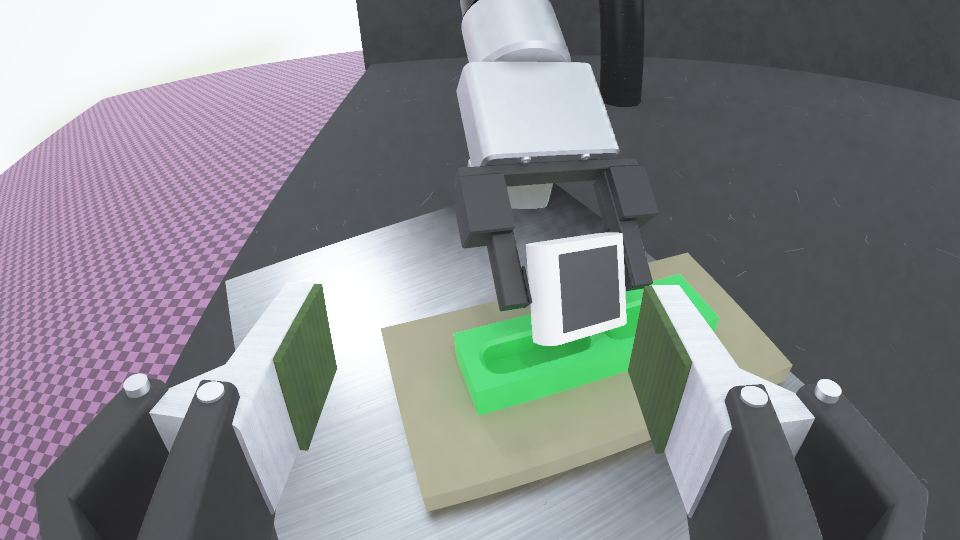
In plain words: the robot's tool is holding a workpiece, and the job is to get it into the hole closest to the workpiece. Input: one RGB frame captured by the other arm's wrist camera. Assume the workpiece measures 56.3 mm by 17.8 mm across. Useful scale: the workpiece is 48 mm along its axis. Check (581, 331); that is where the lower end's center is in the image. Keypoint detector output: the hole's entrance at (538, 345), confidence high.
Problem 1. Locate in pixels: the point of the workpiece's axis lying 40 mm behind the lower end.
(577, 254)

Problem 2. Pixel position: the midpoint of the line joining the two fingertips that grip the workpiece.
(580, 297)

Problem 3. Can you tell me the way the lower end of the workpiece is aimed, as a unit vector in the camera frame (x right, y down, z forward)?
[0.09, 0.99, 0.14]

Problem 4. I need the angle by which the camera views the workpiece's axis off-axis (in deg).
74°

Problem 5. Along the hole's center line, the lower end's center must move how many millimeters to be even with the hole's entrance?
11.2 mm

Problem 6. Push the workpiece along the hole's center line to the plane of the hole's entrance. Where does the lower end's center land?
(580, 346)

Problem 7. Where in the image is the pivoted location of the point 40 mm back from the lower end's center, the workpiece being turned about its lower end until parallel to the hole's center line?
(588, 270)

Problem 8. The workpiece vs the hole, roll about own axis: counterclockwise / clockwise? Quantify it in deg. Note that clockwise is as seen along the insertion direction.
Counterclockwise, 15°

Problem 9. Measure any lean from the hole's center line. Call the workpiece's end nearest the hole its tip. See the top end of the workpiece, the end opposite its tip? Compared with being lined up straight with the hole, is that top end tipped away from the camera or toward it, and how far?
Away from the camera, 29 degrees.

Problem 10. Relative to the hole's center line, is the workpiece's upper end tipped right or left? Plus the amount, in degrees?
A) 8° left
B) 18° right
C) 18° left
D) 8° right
A

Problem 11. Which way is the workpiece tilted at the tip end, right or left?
Right

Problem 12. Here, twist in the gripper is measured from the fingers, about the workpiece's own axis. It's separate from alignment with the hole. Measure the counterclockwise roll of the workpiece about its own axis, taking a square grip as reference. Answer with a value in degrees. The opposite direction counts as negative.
15
